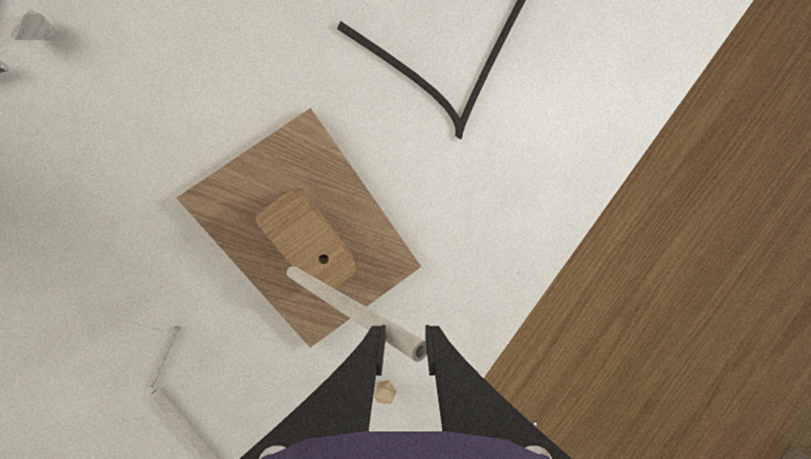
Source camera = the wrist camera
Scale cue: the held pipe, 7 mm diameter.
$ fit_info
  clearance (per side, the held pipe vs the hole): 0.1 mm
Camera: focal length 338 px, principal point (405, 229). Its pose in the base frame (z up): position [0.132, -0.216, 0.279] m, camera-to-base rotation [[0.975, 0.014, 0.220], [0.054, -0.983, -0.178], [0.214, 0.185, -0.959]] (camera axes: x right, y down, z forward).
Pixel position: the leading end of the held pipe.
(292, 272)
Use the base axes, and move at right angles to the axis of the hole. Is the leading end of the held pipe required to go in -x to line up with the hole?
no
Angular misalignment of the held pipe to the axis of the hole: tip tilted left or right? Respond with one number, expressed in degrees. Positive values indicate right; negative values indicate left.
-23
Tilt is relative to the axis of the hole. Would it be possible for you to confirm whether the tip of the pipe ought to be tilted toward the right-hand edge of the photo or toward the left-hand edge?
It ought to be tilted toward the right-hand edge.
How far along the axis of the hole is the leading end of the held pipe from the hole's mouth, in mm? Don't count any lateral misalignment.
Unclear at this size: about 26 to 51 mm. A closer look would help.
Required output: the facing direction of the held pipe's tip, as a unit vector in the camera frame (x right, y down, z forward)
[-0.60, -0.11, 0.79]
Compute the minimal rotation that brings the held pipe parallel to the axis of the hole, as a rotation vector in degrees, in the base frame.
[4, -25, 0]
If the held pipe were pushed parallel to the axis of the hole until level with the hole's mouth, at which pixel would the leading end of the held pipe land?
(297, 258)
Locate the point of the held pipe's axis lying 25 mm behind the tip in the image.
(308, 281)
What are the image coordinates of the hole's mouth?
(323, 259)
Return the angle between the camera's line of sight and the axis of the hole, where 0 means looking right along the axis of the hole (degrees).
16
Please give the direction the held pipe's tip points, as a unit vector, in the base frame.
[-0.42, -0.06, -0.91]
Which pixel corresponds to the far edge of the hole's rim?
(322, 264)
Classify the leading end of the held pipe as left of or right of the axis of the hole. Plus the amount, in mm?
17.2 mm left
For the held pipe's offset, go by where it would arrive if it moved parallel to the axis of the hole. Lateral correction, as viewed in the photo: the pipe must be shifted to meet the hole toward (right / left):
Right
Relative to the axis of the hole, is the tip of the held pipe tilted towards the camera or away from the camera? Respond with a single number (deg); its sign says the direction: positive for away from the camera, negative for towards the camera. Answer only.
9
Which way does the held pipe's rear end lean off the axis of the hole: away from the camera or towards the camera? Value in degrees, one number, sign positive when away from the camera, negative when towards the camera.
-9
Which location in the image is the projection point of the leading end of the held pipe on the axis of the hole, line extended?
(322, 273)
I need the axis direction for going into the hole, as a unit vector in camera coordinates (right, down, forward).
[-0.21, -0.19, 0.96]
